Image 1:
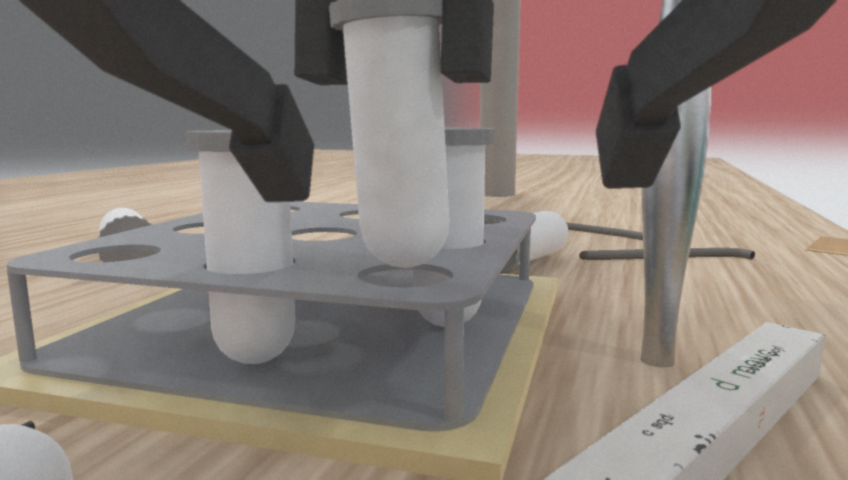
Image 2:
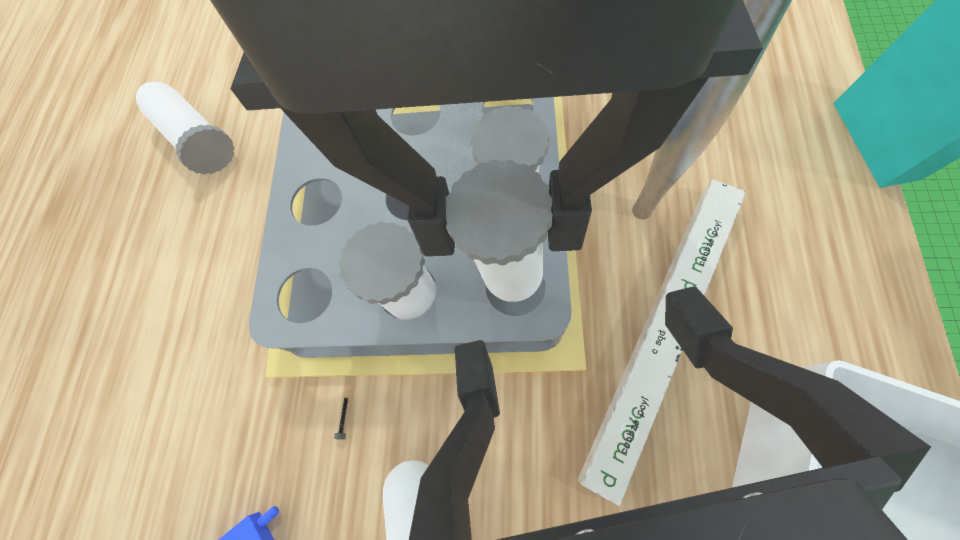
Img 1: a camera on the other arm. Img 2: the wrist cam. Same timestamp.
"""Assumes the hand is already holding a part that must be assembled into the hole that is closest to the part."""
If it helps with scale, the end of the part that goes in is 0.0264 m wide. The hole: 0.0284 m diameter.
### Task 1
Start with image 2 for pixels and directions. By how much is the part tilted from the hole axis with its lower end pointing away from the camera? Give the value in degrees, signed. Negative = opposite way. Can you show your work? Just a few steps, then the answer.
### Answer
If it were straight, the part would be seen about 18° from end-on
It's seen about 18° from end-on
Its top leans 18 - 18 = 0°
=> 0
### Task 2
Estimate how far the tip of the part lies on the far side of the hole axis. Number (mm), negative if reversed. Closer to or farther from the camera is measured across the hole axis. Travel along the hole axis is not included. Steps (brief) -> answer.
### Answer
Image 2: lower end at (514, 280), hole at (515, 286)
Image 1: lower end at (407, 265), hole at (405, 274)
Let g be the gap along the axis, d the offset away from image 2's camera, and s the offset to the right in image 2
s ≈ -0.1 mm
In image 2 it looks 3.0 mm out along the axis: 0.3 g + 0.95 d = 3.0
In image 1 it looks 2.6 mm out along the axis: 0.97 g + 0.24 d - 0.08 s = 2.6
Solving: g = 2.1 mm, d = 2.5 mm
=> 2.5
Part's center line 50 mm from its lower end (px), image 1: (395, 94)
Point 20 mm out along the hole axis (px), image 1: (405, 207)
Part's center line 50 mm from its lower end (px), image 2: (505, 239)
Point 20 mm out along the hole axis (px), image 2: (514, 272)
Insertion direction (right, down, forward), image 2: [0.09, 0.31, 0.95]
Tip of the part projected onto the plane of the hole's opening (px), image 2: (514, 281)
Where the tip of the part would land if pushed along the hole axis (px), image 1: (407, 272)
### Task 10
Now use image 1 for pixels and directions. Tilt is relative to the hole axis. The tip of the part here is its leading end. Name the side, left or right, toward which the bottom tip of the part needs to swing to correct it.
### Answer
left
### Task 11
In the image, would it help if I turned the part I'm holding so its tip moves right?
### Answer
No
